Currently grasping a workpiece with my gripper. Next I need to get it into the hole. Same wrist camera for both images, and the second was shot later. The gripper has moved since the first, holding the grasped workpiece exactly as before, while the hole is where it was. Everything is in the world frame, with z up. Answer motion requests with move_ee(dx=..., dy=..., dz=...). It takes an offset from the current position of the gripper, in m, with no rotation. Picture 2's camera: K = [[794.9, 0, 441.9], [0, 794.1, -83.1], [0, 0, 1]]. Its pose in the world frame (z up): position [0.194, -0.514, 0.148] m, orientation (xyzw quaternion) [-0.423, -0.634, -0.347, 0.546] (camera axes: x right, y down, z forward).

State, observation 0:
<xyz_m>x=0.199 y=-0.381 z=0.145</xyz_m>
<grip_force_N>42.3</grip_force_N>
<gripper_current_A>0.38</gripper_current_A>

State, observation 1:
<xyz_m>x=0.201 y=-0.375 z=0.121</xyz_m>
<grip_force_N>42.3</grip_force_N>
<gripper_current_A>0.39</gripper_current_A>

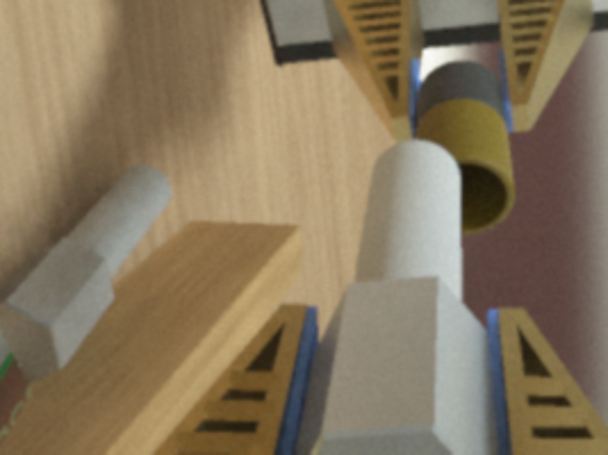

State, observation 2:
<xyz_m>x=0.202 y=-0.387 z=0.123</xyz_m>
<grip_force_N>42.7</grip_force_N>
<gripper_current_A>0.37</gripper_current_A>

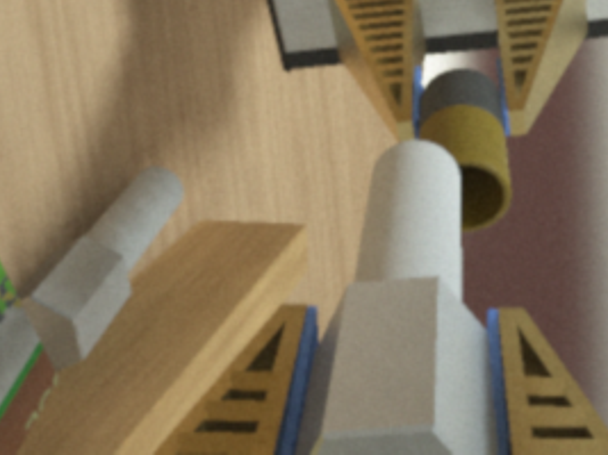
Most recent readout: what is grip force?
42.7 N

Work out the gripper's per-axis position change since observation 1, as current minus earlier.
x=0.001 y=-0.012 z=0.002
